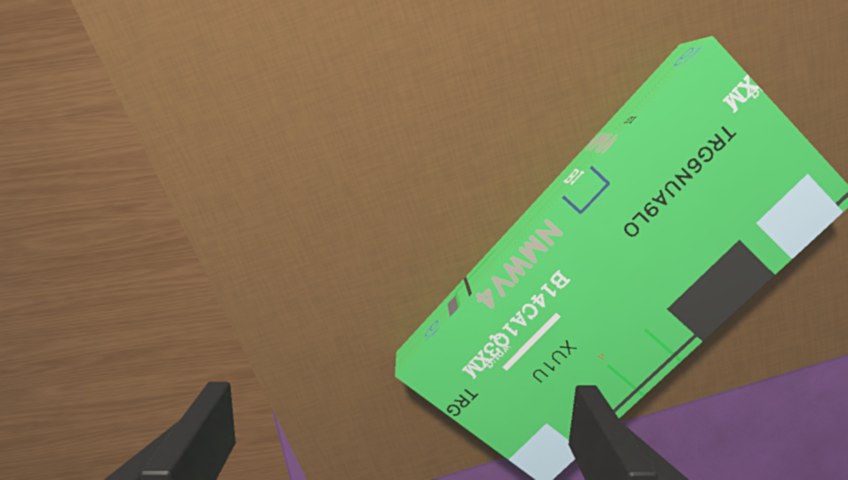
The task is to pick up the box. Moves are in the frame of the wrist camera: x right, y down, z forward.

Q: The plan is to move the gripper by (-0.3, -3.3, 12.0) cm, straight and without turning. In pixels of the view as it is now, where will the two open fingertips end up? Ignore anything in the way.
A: (315, 273) and (497, 276)

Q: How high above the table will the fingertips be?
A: -0.7 cm

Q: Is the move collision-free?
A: No

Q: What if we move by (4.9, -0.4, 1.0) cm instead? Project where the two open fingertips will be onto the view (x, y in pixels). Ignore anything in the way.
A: (399, 389) and (711, 391)

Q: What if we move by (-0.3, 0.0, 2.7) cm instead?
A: (256, 384) and (539, 387)

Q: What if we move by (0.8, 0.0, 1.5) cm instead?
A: (277, 396) and (582, 398)

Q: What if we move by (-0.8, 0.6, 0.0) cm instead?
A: (207, 433) and (545, 434)

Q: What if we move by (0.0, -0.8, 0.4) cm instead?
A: (239, 382) and (566, 385)

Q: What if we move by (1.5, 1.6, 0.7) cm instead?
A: (290, 454) and (610, 455)

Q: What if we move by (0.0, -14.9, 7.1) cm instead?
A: (298, 22) and (522, 30)
